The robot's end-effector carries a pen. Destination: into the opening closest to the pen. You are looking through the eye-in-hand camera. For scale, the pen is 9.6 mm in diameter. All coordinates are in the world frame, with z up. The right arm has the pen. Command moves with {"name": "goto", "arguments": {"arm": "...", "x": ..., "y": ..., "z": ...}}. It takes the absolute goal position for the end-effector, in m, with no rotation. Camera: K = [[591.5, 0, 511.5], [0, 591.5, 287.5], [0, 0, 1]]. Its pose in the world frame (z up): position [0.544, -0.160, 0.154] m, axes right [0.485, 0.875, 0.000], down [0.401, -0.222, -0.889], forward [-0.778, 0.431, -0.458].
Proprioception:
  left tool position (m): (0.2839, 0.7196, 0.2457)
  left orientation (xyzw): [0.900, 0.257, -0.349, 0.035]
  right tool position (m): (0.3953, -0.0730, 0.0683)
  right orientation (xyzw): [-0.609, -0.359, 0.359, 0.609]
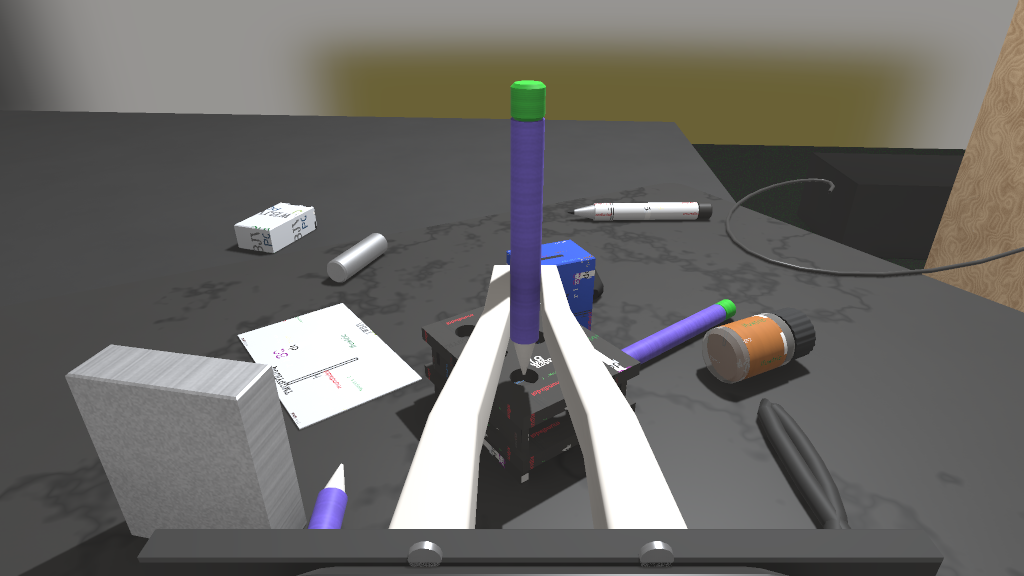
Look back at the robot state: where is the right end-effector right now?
(0.3953, -0.0730, 0.0683)
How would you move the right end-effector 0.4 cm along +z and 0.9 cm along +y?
{"name": "goto", "arguments": {"arm": "right", "x": 0.3953, "y": -0.0640, "z": 0.0723}}
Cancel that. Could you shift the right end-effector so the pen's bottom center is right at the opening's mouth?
{"name": "goto", "arguments": {"arm": "right", "x": 0.3952, "y": -0.0729, "z": 0.0671}}
